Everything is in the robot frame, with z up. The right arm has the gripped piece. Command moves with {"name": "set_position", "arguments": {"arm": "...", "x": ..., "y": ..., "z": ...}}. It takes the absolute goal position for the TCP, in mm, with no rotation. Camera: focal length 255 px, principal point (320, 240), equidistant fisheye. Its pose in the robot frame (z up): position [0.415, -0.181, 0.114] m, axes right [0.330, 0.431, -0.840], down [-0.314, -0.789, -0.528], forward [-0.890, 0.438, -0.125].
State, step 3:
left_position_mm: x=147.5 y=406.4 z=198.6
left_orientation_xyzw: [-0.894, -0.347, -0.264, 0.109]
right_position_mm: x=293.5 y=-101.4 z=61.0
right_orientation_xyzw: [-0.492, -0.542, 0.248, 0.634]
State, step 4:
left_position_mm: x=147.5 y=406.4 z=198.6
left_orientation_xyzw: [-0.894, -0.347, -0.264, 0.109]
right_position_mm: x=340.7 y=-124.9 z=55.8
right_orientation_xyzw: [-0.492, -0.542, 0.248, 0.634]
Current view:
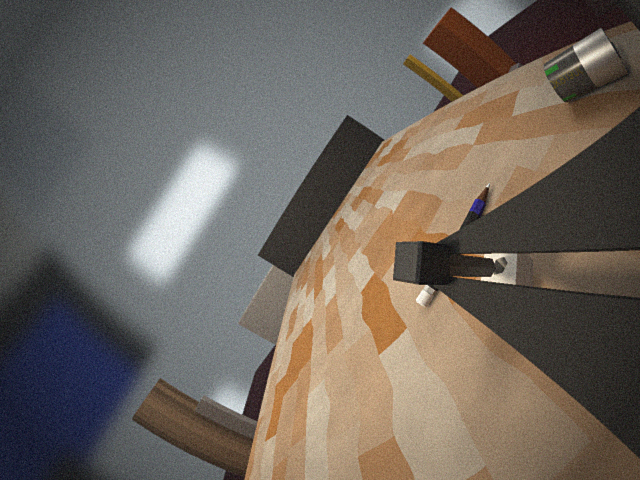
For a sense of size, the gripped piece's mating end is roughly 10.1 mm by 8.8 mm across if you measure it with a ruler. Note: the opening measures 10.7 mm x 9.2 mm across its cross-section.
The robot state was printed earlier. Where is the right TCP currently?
x=340.7 y=-124.9 z=55.8

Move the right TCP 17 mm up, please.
{"name": "set_position", "arguments": {"arm": "right", "x": 340.7, "y": -124.9, "z": 72.8}}

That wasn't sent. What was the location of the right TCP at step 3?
x=293.5 y=-101.4 z=61.0
